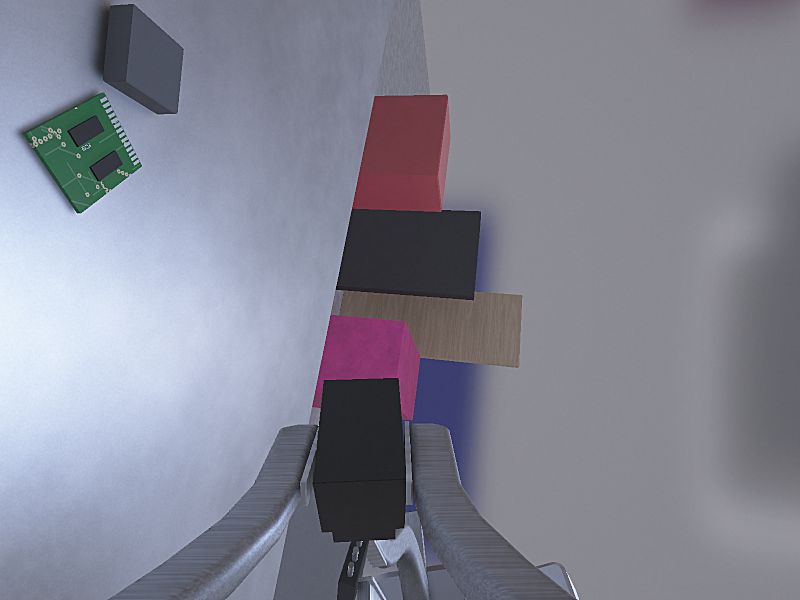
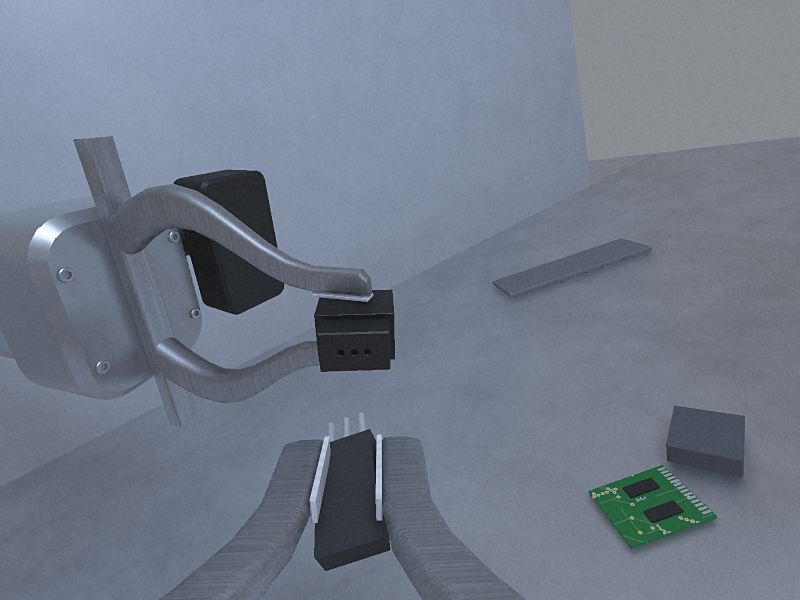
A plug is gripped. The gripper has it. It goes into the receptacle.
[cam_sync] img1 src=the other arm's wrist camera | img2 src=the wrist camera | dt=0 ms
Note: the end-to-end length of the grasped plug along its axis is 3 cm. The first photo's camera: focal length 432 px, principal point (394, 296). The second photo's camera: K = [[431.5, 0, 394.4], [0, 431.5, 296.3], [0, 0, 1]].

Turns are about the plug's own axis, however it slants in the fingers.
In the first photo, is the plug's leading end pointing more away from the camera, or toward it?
Toward
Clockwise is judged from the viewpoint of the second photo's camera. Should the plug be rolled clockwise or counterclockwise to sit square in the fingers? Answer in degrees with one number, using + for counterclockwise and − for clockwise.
-17
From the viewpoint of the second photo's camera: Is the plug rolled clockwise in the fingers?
No
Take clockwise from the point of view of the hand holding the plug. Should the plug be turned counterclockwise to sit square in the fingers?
No
